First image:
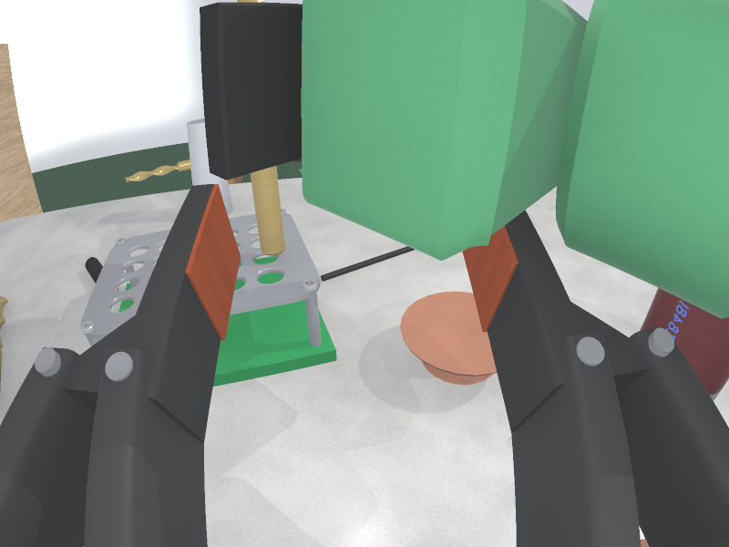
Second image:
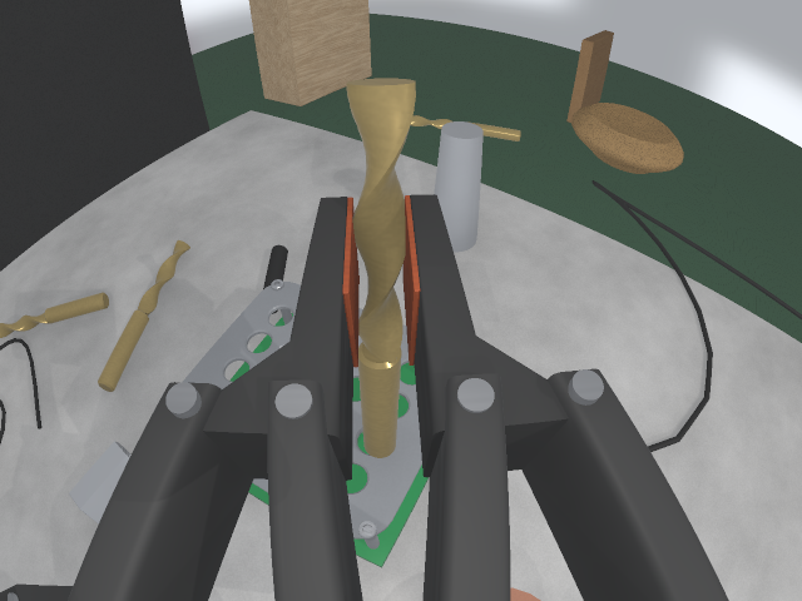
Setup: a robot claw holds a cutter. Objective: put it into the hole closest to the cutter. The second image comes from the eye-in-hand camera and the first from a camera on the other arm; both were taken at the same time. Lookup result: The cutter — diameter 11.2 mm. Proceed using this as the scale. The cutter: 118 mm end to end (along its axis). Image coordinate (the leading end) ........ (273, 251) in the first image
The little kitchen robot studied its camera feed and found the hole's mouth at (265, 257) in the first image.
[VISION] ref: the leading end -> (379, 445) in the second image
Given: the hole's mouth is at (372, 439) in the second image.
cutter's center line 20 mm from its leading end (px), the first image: (267, 208)
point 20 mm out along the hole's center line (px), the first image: (259, 216)
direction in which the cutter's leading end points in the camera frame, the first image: [0.04, 0.89, 0.45]
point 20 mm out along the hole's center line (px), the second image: (369, 415)
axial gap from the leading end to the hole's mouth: 3.1 mm
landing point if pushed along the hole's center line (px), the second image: (380, 448)
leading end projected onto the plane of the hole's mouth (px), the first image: (274, 257)
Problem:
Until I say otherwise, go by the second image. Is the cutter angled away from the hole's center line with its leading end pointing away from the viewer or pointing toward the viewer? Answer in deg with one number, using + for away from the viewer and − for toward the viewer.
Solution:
-4
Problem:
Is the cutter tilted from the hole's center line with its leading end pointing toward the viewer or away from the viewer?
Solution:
toward
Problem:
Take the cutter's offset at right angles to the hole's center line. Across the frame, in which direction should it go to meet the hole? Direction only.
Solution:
left
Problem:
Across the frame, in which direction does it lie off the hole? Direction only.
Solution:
right
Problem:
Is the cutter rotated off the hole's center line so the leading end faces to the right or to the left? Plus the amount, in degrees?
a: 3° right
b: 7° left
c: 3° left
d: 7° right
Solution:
c
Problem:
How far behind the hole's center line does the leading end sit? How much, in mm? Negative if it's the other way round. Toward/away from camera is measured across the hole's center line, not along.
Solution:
-3.9
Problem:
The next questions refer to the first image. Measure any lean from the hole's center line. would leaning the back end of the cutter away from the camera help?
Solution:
no
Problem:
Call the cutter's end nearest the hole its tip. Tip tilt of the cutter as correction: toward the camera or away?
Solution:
As correction, the tip should be tilted 5° away from the camera.
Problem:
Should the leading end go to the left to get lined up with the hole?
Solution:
yes
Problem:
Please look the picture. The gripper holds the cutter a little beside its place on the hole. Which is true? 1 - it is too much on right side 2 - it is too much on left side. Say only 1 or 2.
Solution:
1
